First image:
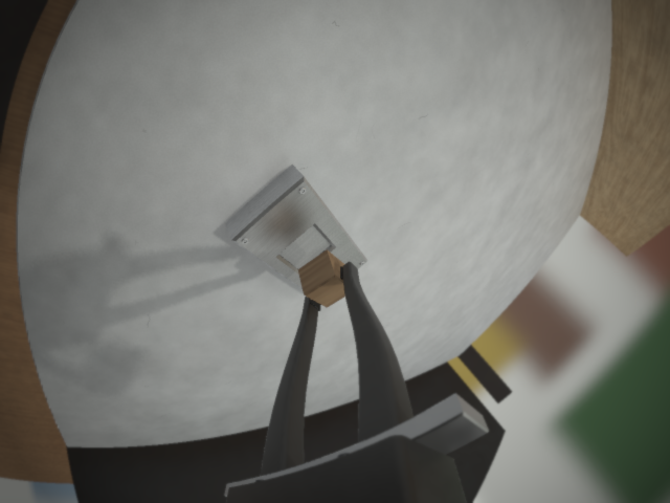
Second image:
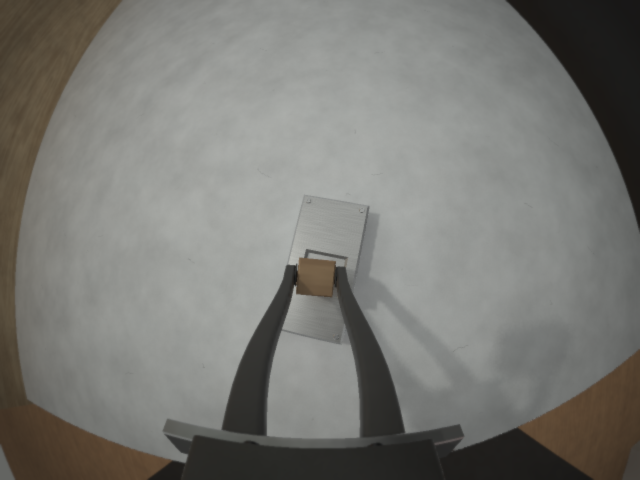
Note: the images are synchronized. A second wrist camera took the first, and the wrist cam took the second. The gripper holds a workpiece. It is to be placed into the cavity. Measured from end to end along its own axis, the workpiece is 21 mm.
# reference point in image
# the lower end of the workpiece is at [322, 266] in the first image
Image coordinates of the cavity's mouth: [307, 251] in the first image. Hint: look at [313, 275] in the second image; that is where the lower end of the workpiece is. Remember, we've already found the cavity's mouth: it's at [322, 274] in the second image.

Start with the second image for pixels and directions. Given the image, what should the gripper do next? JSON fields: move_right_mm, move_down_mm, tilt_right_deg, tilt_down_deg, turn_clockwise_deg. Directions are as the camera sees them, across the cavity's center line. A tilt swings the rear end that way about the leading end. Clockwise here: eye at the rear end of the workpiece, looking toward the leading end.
{"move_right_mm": 3.5, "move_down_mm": -2.6, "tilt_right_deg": -12, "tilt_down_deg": -9, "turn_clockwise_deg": 7}
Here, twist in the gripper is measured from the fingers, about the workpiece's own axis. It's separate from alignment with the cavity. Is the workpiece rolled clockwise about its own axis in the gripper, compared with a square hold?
yes
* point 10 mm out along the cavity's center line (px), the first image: [314, 261]
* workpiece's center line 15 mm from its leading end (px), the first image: [328, 285]
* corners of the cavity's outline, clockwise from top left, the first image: [279, 256], [314, 226], [333, 247], [302, 273]
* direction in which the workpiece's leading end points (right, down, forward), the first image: [-0.28, -0.70, 0.65]
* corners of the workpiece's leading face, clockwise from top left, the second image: [300, 258], [330, 261], [327, 291], [297, 288]
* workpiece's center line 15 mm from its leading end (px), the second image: [315, 277]
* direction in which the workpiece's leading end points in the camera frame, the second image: [-0.13, 0.06, 0.99]
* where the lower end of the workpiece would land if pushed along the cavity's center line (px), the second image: [317, 277]
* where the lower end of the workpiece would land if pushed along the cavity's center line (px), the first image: [308, 246]
